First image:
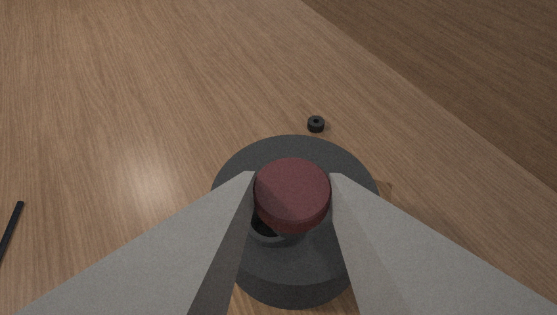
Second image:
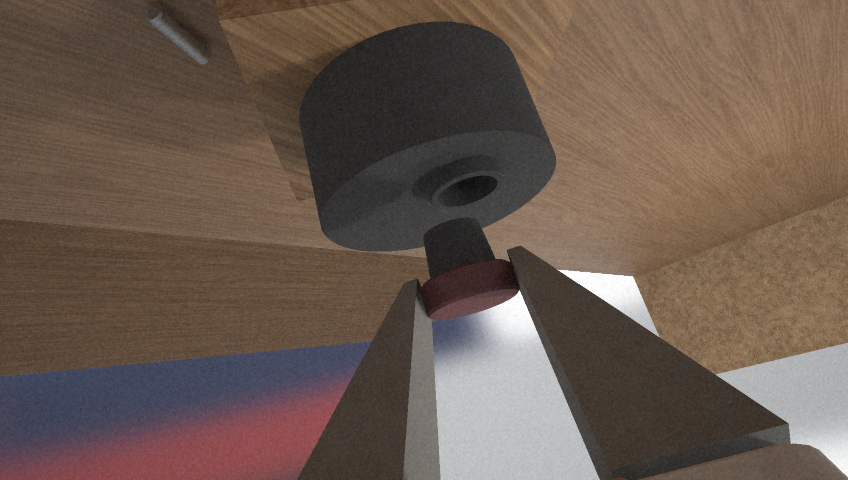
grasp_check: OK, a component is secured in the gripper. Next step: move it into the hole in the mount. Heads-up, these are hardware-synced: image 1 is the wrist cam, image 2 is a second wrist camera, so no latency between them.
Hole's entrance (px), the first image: (271, 216)
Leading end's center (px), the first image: (290, 218)
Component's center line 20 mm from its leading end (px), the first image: (291, 198)
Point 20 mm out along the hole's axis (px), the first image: (270, 198)
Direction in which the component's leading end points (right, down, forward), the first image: [0.01, 0.63, 0.78]
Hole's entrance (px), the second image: (467, 191)
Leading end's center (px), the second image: (451, 230)
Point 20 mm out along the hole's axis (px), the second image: (482, 235)
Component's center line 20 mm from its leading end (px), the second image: (466, 279)
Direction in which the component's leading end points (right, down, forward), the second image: [-0.26, -0.90, 0.34]
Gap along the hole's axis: 18 mm
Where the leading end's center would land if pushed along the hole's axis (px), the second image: (438, 190)
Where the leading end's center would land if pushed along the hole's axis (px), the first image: (290, 233)
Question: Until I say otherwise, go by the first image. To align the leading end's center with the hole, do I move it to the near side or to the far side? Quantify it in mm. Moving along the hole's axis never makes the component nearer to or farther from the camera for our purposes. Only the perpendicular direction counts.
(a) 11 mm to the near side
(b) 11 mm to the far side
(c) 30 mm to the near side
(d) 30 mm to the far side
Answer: b
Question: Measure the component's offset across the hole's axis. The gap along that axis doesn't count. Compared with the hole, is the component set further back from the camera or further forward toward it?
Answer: Further forward
